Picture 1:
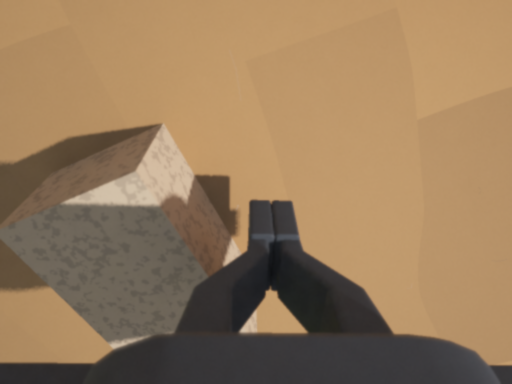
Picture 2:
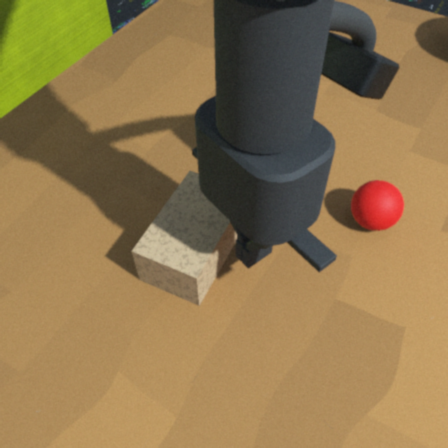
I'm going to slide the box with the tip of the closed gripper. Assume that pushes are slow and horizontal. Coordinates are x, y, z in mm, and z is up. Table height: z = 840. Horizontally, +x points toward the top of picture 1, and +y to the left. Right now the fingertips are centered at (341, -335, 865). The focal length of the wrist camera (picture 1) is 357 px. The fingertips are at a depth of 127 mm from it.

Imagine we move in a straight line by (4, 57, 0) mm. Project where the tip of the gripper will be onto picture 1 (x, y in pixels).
(103, 218)

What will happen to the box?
It slides, and turns counterclockwise by about 35° (seen from above).

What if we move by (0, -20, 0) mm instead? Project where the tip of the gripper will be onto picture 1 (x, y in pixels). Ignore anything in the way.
(324, 226)
